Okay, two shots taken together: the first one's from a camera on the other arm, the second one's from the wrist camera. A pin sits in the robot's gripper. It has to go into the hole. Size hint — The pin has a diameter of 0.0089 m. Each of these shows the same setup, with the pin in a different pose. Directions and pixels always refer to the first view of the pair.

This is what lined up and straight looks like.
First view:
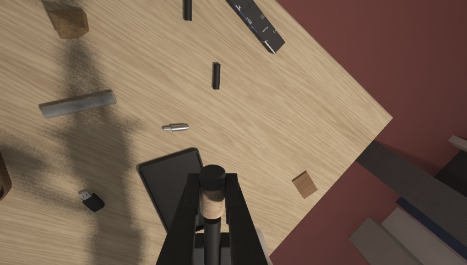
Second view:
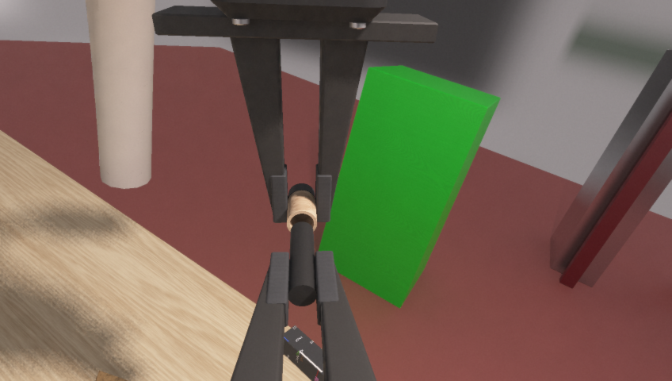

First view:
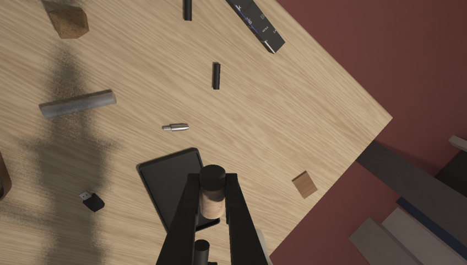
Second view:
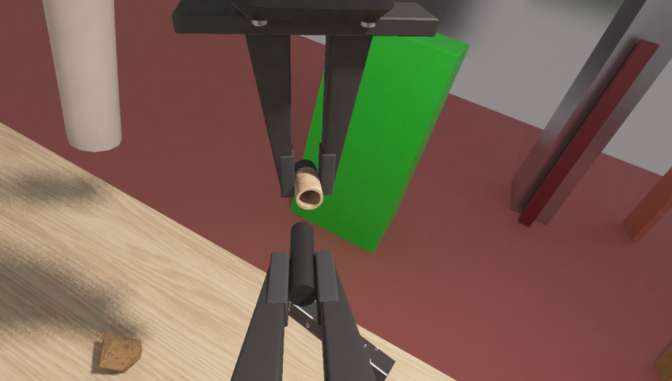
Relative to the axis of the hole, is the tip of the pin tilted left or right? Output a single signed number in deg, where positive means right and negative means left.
6
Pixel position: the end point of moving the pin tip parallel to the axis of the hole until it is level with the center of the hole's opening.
(200, 213)

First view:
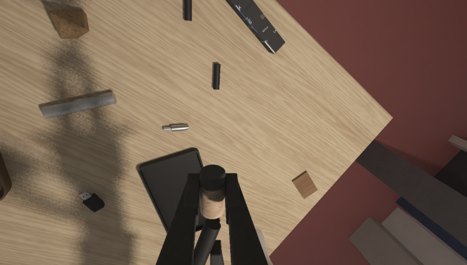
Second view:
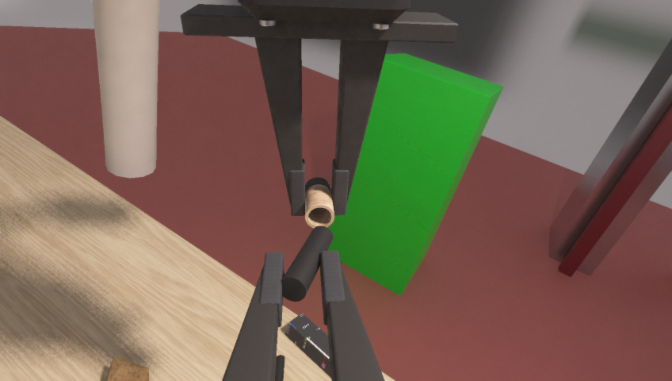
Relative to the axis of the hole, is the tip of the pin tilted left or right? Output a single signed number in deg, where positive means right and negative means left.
19
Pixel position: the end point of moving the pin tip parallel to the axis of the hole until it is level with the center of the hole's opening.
(213, 208)
